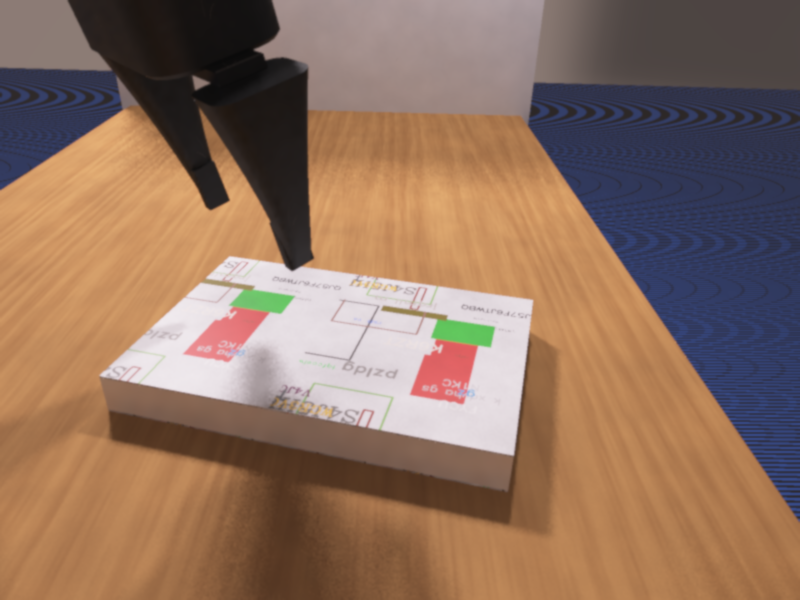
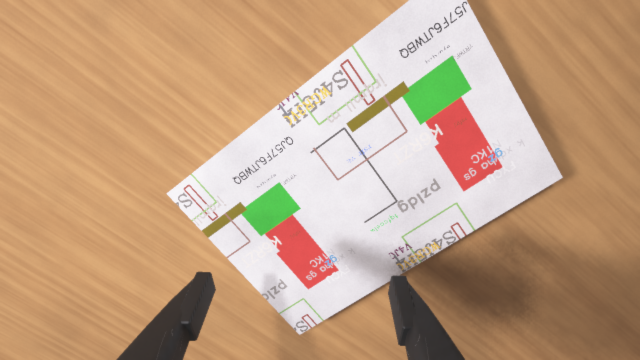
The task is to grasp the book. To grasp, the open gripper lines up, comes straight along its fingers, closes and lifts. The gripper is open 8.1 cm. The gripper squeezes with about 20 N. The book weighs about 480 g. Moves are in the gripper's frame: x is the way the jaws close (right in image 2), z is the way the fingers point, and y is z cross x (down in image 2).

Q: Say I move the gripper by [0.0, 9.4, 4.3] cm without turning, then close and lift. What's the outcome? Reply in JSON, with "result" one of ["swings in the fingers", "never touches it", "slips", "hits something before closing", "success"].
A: {"result": "slips"}

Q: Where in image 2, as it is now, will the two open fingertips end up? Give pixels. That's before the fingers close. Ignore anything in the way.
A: [254, 318] and [362, 320]

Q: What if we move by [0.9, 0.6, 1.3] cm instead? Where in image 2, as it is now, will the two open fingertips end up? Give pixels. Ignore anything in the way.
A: [242, 267] and [401, 270]

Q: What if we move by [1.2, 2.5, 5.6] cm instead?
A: [266, 237] and [387, 239]

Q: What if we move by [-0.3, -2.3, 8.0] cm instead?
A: [242, 157] and [367, 158]

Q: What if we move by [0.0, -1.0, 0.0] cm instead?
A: [210, 266] and [392, 270]

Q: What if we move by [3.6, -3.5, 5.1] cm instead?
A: [298, 162] and [448, 165]

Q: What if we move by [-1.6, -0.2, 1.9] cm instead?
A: [194, 247] and [351, 250]

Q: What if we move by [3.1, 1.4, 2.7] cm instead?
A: [288, 260] and [432, 262]
